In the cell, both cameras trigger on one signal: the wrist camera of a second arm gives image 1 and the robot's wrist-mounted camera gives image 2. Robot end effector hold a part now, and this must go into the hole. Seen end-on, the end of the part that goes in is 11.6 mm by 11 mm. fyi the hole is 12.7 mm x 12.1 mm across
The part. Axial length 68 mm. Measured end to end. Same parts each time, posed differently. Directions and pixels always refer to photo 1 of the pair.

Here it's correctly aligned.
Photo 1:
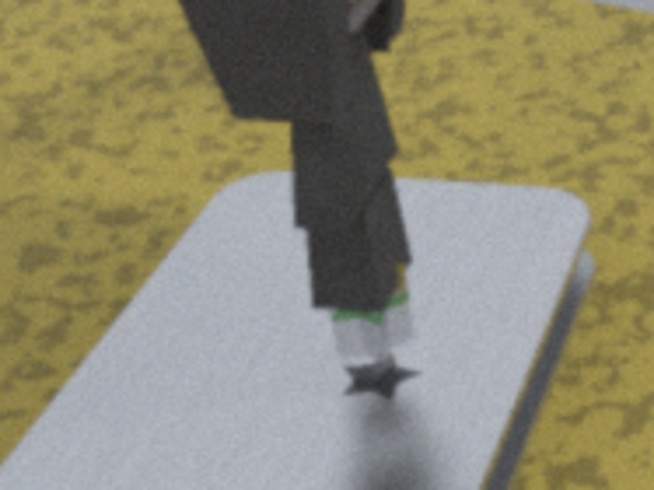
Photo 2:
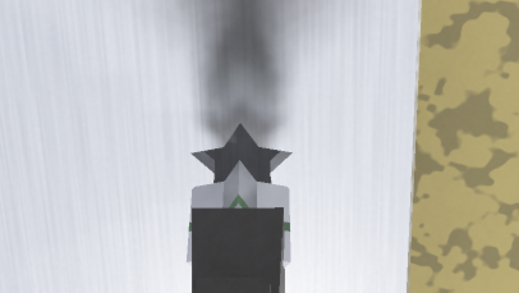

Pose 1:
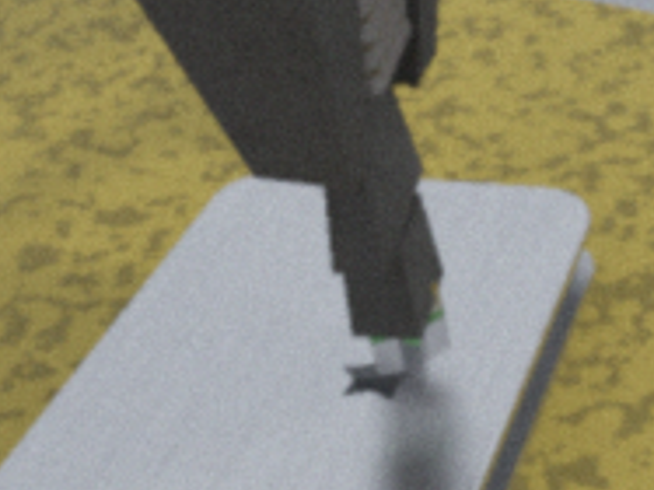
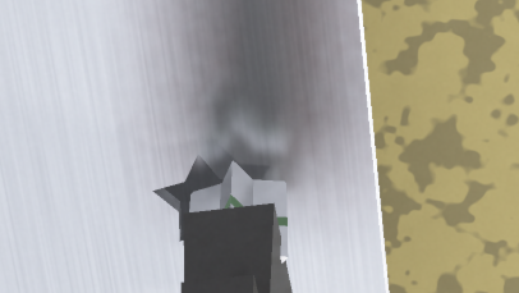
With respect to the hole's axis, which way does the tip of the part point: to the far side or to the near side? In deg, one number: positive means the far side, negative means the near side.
9
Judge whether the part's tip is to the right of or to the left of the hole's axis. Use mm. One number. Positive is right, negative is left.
5
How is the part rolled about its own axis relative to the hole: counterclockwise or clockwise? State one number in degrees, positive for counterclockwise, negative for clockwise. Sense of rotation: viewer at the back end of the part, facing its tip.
3
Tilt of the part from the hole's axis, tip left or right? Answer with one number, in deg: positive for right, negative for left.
4
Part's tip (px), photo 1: (410, 355)
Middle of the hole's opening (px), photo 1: (378, 377)
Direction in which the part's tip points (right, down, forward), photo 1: [0.07, 0.70, 0.71]

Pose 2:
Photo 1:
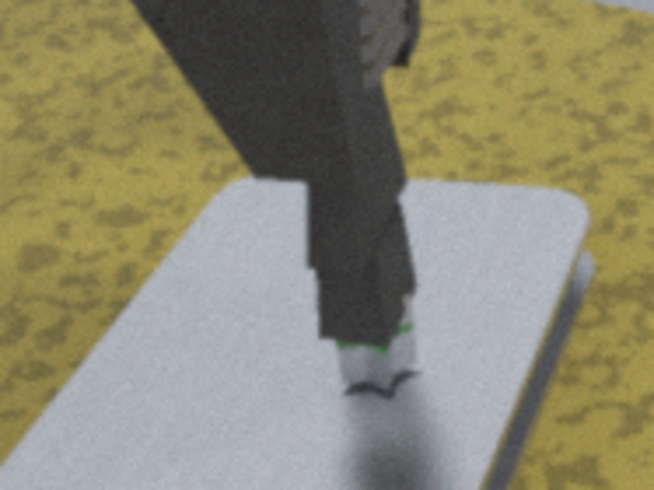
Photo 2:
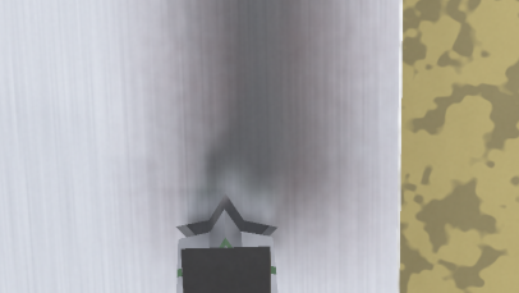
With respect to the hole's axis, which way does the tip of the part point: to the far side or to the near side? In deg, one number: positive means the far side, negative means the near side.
5
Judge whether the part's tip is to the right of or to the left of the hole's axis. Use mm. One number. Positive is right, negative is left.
0
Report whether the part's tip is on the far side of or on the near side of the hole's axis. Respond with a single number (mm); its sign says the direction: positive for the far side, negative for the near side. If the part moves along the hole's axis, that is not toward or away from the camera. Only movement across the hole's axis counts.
0
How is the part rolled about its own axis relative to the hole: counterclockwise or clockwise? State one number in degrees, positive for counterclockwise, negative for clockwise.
0
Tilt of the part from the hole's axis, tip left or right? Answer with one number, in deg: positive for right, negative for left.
-2
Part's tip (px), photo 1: (375, 366)
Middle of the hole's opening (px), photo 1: (378, 377)
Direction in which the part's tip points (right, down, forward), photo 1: [-0.01, 0.75, 0.66]

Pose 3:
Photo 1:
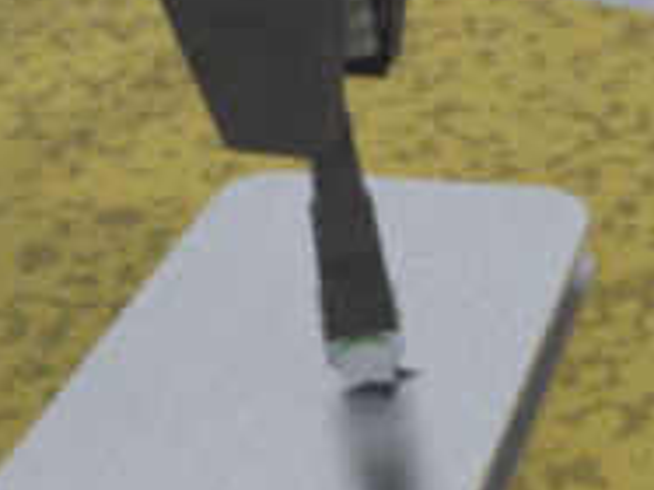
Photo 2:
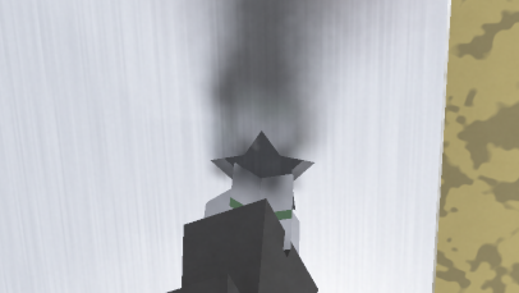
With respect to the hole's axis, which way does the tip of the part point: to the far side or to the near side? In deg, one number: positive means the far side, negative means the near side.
0
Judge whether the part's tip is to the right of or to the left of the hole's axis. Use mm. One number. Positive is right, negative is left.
-1
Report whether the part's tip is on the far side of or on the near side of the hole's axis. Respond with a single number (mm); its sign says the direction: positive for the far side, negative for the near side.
-1
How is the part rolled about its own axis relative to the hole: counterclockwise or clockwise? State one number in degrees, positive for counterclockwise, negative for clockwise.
24
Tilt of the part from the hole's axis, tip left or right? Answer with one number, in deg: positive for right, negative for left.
0
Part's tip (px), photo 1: (367, 368)
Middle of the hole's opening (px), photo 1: (378, 377)
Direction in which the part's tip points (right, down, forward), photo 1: [0.04, 0.81, 0.59]

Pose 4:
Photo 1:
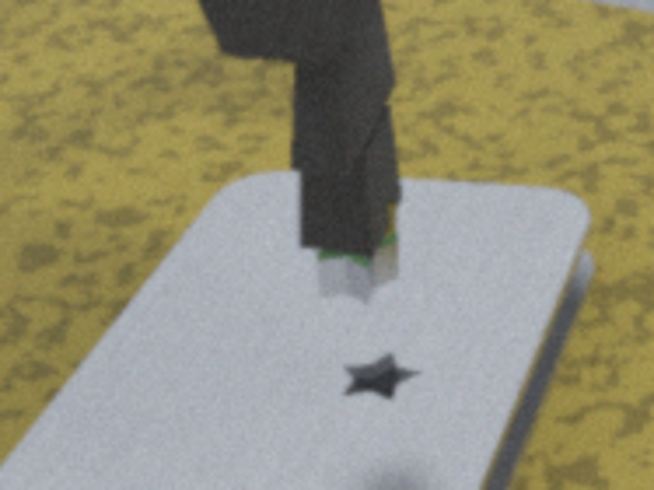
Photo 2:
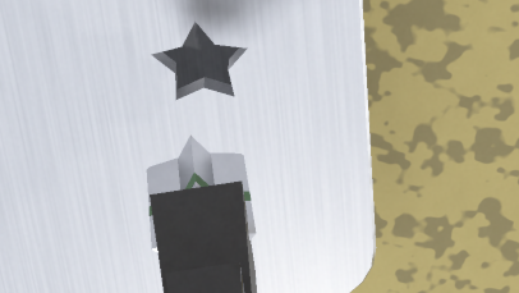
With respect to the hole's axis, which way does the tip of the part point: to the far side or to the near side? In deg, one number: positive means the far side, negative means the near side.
7
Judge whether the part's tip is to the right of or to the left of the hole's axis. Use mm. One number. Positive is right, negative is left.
-1
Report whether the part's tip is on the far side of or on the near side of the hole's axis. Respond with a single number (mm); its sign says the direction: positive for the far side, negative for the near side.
-3
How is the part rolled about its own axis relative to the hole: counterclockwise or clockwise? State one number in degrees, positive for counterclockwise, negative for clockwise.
1
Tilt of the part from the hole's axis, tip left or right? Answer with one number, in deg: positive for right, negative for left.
-4
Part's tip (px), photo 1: (355, 280)
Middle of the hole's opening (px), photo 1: (378, 377)
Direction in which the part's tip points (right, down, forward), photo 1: [-0.06, 0.74, 0.67]
